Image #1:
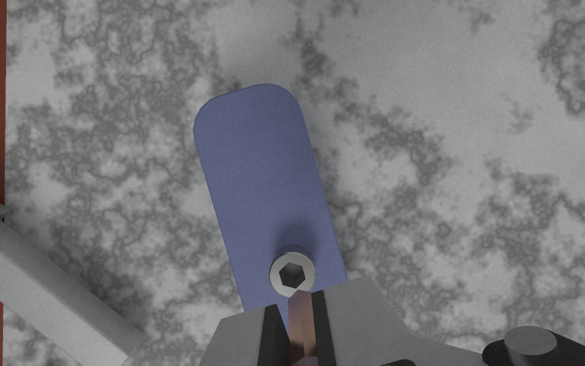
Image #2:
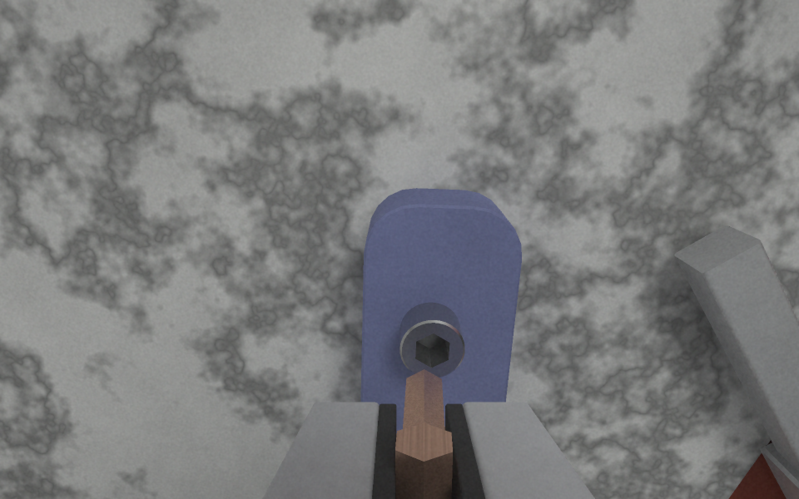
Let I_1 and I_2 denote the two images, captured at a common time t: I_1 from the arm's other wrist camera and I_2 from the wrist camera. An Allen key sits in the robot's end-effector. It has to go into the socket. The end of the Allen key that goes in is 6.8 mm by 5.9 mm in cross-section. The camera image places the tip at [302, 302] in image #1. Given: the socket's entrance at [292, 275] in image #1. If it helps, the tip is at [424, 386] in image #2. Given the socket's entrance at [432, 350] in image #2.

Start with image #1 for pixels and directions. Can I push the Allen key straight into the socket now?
Not yet. Tilt the Allen key's tail end 3° to the left, pivoting on its tip. Turn it 2° clockwise, as seen from its tail end. Move the Allen key 0.0029 m to the left and 0.0009 m toward the viewer. Then push it straight in.

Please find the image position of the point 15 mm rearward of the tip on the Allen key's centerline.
[306, 334]

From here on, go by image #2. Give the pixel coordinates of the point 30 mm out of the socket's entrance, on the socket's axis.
[444, 449]

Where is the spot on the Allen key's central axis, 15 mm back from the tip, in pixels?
[423, 439]

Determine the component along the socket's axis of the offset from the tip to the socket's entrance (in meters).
0.0163 m

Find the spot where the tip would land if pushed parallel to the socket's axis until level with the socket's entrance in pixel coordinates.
[420, 342]

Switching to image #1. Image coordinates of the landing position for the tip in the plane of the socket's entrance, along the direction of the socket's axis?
[302, 279]

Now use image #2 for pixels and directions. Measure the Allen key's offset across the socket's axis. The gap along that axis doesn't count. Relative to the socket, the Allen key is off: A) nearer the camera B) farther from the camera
A

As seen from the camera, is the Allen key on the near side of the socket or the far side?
near

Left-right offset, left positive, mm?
2.2 mm

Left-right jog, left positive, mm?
-2.2 mm
